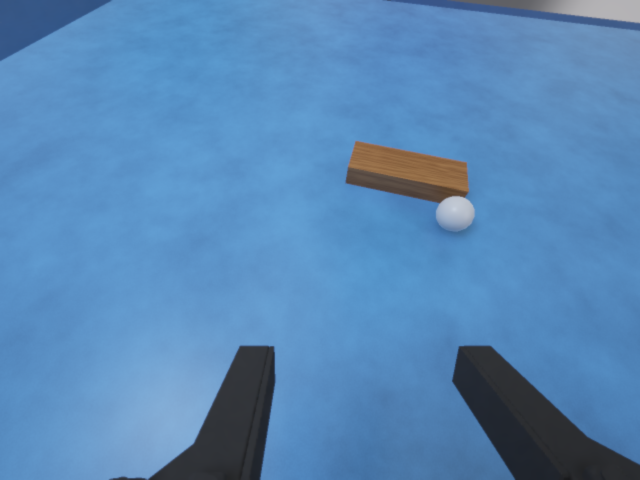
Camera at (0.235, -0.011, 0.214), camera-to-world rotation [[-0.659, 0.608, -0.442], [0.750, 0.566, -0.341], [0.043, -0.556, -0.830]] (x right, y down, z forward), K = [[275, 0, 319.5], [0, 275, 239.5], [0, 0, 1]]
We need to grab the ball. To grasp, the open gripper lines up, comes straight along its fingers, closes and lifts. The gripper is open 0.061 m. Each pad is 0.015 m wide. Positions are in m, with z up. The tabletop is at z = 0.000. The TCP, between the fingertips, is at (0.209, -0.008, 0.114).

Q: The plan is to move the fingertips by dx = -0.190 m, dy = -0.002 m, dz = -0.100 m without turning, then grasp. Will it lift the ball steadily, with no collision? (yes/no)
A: yes

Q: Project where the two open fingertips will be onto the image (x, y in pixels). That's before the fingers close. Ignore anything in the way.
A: (430, 218) and (493, 219)

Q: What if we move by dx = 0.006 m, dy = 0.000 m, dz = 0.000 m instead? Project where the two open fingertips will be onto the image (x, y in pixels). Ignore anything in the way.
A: (261, 380) and (446, 379)

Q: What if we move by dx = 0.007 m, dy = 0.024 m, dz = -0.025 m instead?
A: (312, 439) and (475, 436)

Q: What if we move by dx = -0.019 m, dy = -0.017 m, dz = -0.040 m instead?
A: (287, 323) and (406, 324)

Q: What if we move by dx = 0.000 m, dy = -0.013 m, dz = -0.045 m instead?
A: (265, 362) and (390, 361)
